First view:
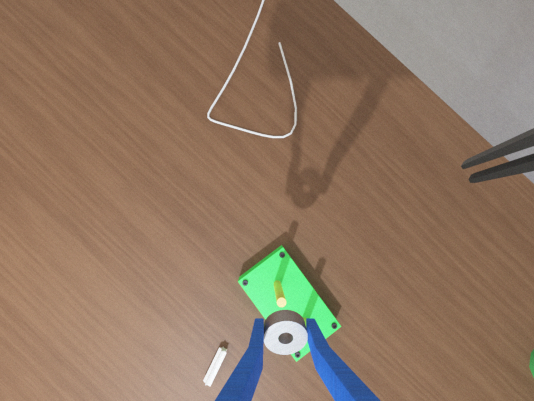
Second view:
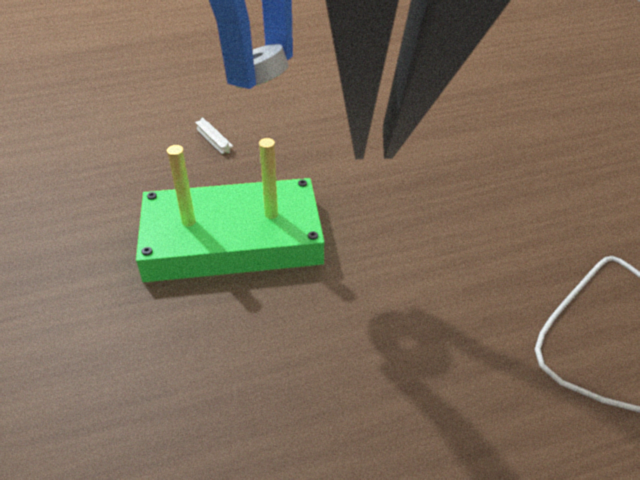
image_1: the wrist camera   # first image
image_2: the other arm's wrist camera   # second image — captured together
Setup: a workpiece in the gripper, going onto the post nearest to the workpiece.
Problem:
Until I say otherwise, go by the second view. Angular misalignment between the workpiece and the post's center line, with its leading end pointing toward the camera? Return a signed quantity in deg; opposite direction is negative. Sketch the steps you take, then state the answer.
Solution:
Leading end at (261, 75)
10 mm back along its center line: (253, 55)
If it were straight, that would be at (260, 56)
The difference has a component of 2.1 px away from the camera
At about 0.99 px/mm, that's 2.1 / 0.99 = 2.1 mm
Its back end leans asin(2.1 / 10) = 12° that way, so its leading end points toward the camera
=> +12
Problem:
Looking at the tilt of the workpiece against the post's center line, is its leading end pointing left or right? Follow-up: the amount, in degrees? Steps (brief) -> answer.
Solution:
Leading end at (261, 75)
10 mm back along its center line: (253, 55)
If it were straight, that would be at (260, 56)
The difference has a component of 6.4 px left
At about 2.14 px/mm, that's 6.4 / 2.14 = 3.0 mm
Its back end leans asin(3.0 / 10) = 17° that way, so its leading end points right
=> right, 17°
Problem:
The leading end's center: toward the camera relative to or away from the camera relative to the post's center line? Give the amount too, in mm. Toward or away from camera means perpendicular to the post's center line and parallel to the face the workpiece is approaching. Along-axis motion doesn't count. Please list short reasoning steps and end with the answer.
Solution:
The second view: leading end at (261, 75), post at (266, 142)
The first view: leading end at (284, 325), post at (281, 302)
Let g be the gap along the axis, d the offset away from the second view's camera, and s the offset to the right in the second view
s ≈ -0.3 mm
In the second view it looks 31.8 mm out along the axis: 0.83 g + 0.56 d = 31.8
In the first view it looks -1.7 mm across the axis (right is positive): -0.93 d - 0.36 s = -1.7
Solving: g = 37.0 mm, d = 1.9 mm
=> away, 1.9 mm
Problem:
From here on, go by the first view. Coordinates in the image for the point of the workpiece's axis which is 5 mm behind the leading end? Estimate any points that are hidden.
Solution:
(285, 332)
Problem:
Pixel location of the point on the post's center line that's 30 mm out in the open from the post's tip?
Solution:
(285, 318)
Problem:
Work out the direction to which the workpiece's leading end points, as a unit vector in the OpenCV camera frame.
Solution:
[-0.02, -0.32, 0.95]
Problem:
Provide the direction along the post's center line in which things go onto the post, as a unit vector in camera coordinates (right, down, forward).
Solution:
[-0.03, 0.05, 1.00]
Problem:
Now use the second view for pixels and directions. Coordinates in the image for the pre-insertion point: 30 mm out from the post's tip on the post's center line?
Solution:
(263, 90)
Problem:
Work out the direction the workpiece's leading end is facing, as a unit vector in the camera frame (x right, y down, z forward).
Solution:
[0.32, 0.80, 0.51]
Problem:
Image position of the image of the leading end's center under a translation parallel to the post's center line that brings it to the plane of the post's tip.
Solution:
(265, 140)
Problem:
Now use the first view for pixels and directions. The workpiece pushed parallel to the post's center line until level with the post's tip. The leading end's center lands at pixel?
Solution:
(279, 304)
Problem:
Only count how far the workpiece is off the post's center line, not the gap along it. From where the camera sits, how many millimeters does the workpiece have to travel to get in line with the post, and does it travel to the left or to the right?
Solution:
1.7 mm, to the right
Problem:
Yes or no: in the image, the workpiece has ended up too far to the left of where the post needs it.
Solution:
Yes
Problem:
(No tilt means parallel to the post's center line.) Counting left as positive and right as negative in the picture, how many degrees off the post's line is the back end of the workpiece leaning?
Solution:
5°
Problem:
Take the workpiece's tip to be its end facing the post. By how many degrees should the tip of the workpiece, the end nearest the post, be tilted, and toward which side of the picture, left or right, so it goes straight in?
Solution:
5° to the left
